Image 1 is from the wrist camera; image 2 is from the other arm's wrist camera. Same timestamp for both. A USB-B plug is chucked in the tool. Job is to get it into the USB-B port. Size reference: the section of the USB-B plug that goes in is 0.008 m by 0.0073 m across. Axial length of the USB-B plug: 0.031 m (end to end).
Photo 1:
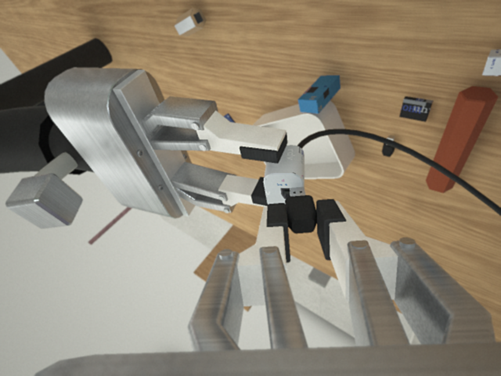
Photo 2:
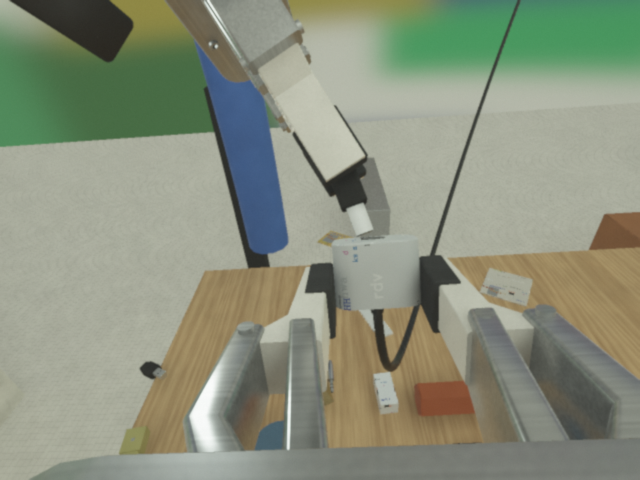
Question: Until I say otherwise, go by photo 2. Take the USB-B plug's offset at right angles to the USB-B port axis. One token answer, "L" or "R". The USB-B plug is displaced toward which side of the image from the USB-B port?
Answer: L

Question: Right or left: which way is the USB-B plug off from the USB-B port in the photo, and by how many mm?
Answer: Left, 3.0 mm

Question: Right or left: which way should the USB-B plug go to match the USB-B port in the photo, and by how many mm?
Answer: Right, 3.0 mm

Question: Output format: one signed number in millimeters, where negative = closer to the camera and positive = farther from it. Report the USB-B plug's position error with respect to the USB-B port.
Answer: 4.1

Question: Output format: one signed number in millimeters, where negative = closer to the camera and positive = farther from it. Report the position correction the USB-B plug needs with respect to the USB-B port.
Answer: -4.1

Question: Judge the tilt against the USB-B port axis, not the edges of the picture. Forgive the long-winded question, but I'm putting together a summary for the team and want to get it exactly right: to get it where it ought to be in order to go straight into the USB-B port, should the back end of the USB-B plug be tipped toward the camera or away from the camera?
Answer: Toward

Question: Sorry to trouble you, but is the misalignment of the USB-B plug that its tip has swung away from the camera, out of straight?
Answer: No

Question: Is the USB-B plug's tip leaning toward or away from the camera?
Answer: It's leaning toward the camera.

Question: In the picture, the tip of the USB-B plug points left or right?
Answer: right

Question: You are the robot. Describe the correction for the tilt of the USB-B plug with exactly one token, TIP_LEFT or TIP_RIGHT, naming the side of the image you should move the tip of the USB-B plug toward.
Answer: TIP_LEFT

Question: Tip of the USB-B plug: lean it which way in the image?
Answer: Left
